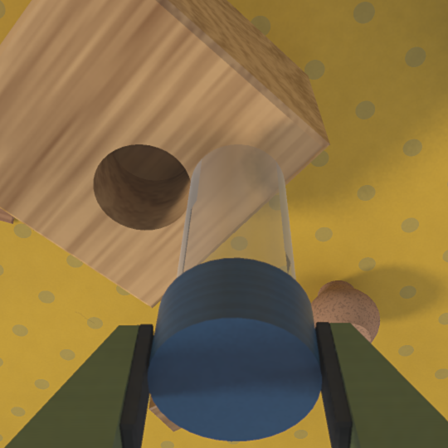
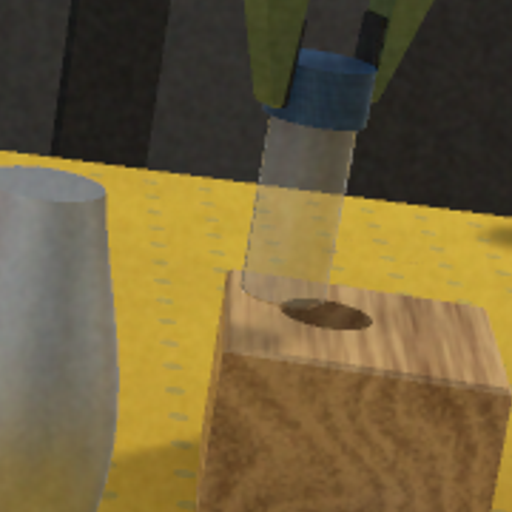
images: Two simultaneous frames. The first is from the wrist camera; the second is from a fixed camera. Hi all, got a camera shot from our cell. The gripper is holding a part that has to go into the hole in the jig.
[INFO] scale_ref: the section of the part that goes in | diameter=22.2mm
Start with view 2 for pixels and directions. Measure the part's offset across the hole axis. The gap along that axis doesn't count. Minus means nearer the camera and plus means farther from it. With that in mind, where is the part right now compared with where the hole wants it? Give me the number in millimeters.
-21.7 mm
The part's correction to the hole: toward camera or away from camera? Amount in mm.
Away from camera, 21.7 mm.
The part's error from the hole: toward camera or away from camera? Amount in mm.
Toward camera, 21.7 mm.
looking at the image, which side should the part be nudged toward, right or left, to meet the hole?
right
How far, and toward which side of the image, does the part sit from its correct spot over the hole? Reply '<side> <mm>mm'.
left 12.1mm
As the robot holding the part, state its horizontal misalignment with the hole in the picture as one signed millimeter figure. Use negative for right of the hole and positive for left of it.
+12.1 mm
